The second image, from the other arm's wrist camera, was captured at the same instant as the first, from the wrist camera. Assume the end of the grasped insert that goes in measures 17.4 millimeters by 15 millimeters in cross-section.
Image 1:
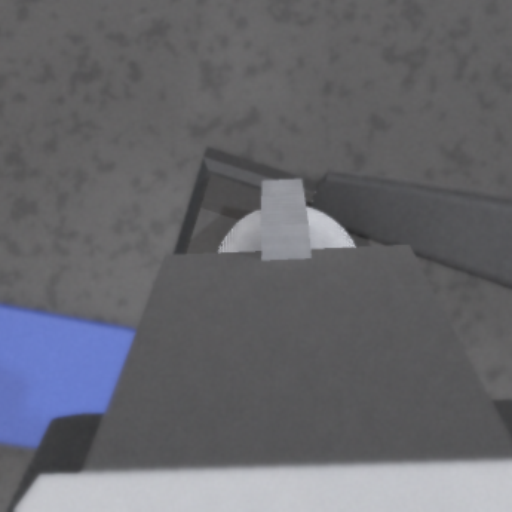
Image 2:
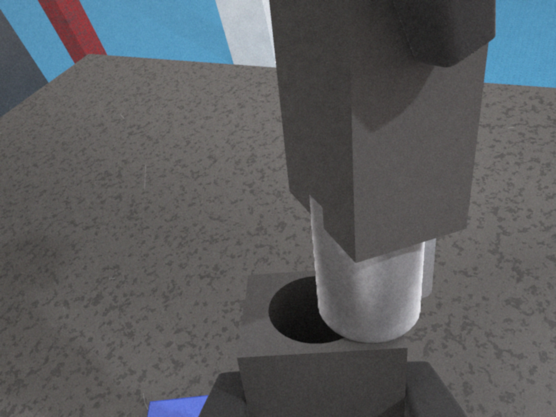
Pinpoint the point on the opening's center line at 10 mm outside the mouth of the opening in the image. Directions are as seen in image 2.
(312, 253)
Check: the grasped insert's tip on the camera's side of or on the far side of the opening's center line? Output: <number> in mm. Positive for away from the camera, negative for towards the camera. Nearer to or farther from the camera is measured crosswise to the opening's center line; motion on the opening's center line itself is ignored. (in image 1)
-7.0
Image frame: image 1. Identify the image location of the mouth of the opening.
(254, 347)
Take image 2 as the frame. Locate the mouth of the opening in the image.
(316, 306)
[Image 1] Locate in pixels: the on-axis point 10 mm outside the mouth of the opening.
(252, 386)
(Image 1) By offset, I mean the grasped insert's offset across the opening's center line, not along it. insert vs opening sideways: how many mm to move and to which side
3.3 mm, left
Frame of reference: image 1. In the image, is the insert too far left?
No
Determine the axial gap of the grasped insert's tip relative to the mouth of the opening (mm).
0.2 mm
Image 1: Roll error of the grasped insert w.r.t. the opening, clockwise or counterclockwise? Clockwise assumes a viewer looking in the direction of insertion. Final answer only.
counterclockwise
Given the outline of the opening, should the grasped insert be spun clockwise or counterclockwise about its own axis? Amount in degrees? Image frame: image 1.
clockwise, 21 degrees
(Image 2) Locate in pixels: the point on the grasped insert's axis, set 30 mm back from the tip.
(365, 112)
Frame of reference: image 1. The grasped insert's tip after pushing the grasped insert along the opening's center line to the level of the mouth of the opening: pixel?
(287, 277)
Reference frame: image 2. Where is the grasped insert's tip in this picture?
(367, 307)
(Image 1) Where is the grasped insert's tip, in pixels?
(287, 278)
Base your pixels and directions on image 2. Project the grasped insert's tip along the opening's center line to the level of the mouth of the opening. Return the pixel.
(367, 307)
